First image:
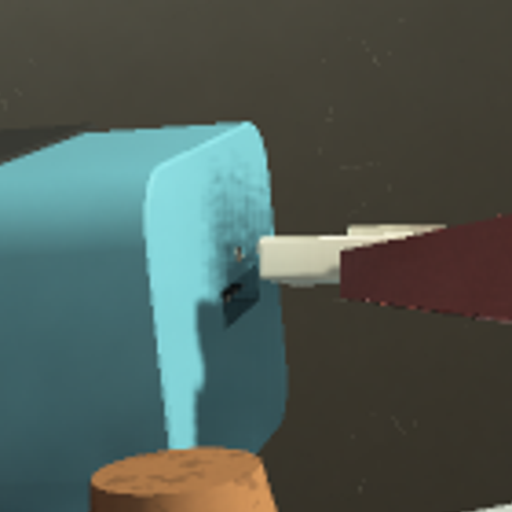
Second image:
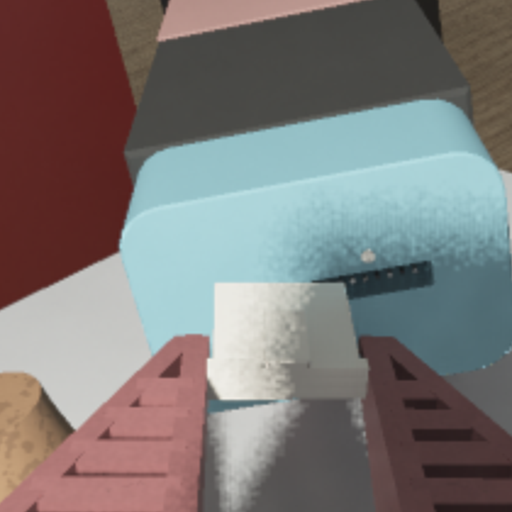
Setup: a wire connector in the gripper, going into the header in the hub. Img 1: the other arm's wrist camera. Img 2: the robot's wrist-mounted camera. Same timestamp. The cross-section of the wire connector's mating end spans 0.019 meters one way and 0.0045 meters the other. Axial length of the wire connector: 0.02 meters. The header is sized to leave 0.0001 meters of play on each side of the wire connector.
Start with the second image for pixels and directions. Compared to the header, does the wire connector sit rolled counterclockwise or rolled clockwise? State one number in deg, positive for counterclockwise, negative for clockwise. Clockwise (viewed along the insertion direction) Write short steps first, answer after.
Across its leading end, its midline runs from (215, 294) to (343, 293)
Matched to the header, that would run from (216, 305) to (343, 282)
So it's rolled about 12° clockwise
=> -12

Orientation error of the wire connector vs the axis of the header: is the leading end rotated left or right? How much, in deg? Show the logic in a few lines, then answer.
Leading end at (279, 293)
20 mm back along its center line: (287, 383)
If it were straight, that would be at (283, 379)
The difference has a component of 3.1 px right
At about 7.82 px/mm, that's 3.1 / 7.82 = 0.4 mm
Its tail end leans asin(0.4 / 20) = 1° that way, so its leading end points left
=> 1 degree left

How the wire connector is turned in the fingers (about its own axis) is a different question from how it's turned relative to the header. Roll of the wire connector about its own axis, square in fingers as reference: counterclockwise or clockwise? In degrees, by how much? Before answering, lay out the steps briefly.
Across its leading end, its midline runs from (215, 294) to (343, 293)
Square in the fingers, that would run from (215, 294) to (343, 293)
So it's rolled about 0°
=> 0 degrees

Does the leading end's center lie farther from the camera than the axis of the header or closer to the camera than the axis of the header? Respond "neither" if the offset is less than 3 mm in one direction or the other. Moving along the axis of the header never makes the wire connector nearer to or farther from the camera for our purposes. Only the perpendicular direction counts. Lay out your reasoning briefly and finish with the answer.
The second image: leading end at (279, 293), header at (372, 283)
The first image: leading end at (275, 262), header at (241, 295)
Let g be the gap along the axis, d the offset away from the second image's camera, and s the offset to the right in the second image
s ≈ -14.2 mm
In the second image it looks -1.3 mm out along the axis: 0.55 g + 0.83 d + 0.08 s = -1.3
In the first image it looks 4.2 mm out along the axis: 0.97 g + 0.03 d + 0.24 s = 4.2
Solving: g = 8.0 mm, d = -5.5 mm
=> Closer
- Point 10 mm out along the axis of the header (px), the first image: (319, 291)
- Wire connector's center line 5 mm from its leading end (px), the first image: (317, 261)
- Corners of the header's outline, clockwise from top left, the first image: (221, 291), (256, 263), (259, 299), (225, 330)
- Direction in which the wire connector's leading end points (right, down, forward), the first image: [-0.99, -0.01, 0.17]
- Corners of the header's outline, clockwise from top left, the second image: (309, 281), (431, 260), (435, 285), (314, 305)
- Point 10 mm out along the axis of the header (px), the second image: (380, 319)
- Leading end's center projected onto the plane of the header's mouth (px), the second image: (278, 265)
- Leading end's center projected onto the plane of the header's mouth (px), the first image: (209, 266)
